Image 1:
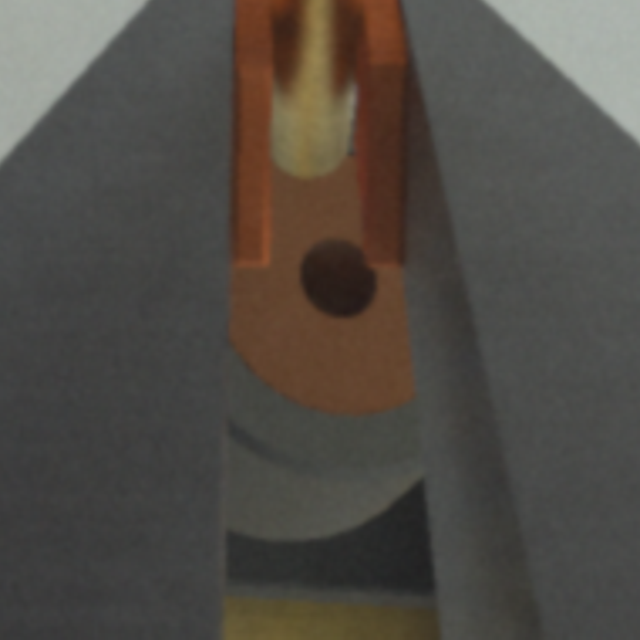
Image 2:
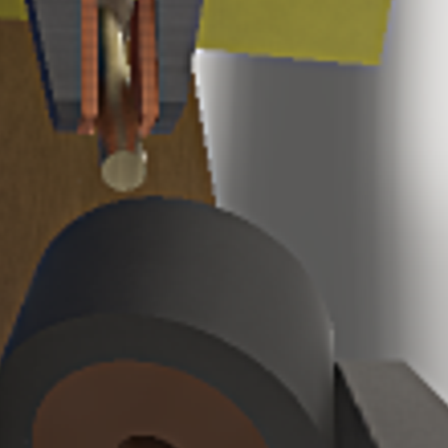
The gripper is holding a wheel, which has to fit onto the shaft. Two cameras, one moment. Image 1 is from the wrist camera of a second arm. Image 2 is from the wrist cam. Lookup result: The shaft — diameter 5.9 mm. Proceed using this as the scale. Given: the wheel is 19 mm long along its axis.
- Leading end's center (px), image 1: (338, 278)
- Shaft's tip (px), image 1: (307, 138)
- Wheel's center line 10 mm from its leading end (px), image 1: (304, 318)
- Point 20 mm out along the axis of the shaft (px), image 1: (301, 240)
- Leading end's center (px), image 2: (177, 325)
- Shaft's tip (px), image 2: (123, 171)
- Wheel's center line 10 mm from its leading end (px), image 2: (164, 393)
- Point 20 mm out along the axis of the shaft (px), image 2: (138, 270)
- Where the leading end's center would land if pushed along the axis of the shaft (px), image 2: (148, 172)
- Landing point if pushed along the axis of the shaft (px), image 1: (353, 138)

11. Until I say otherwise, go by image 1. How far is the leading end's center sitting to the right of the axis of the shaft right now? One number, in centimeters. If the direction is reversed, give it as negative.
0.33

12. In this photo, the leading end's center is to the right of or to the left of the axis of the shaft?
Right

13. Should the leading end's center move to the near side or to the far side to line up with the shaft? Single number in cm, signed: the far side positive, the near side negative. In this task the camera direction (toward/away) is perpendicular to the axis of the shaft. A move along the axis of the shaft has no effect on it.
-0.04

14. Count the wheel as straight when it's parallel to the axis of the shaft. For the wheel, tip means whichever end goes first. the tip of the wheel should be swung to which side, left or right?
left

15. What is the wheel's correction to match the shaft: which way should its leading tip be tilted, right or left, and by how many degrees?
Left, 15 degrees

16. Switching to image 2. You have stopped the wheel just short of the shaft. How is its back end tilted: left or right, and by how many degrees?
Left, 15°

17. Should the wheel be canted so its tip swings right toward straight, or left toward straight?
Left
